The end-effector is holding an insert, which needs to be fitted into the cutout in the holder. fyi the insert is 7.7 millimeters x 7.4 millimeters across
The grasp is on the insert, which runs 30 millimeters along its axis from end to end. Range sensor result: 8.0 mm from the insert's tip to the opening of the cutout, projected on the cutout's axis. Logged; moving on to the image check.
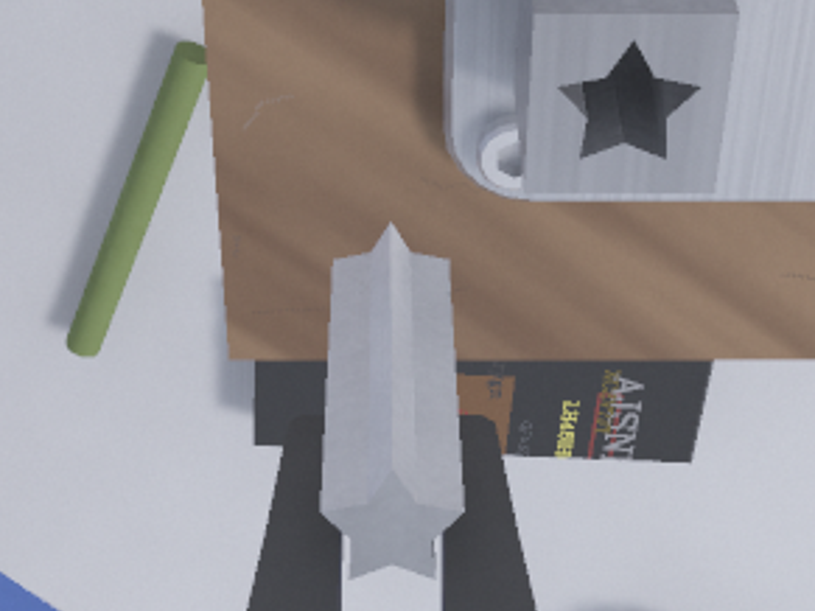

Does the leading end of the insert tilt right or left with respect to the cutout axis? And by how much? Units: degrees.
left, 1°

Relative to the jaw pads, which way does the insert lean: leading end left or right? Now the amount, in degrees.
0°

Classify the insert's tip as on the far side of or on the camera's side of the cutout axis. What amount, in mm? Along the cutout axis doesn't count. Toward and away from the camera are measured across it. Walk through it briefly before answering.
Leading end at [390, 276], cutout at [627, 107]
Gap along the axis ≈ 8.0 mm
Pushed straight in, it lands at [390, 208]
Its miss has a component of 78.4 px away from the camera
Scale that way ≈ 12.37 px/mm
Offset = 78.4 / 12.37 = 6.3 mm
Answer: far side, 6.3 mm

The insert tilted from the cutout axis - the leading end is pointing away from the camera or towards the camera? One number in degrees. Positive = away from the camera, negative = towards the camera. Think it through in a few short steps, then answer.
If it were straight, the insert would be seen about 36° from end-on
It's seen about 27° from end-on
Its back end leans 36 - 27 = 9° towards the camera, so its leading end points away from the camera
Answer: 9

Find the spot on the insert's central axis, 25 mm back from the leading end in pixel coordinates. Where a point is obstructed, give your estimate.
[392, 483]

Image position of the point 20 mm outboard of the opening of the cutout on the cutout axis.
[658, 285]

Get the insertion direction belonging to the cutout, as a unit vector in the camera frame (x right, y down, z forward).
[0.00, -0.68, 0.74]

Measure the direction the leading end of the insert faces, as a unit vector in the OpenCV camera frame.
[0.00, -0.56, 0.83]

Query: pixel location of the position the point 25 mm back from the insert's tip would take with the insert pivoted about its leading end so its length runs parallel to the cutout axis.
[391, 536]
